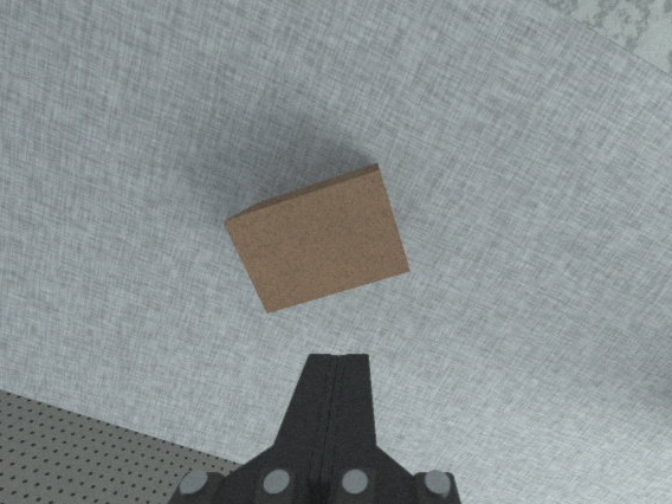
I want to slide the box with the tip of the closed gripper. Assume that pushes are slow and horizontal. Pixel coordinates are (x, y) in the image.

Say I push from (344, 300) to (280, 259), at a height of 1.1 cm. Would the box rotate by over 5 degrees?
Yes
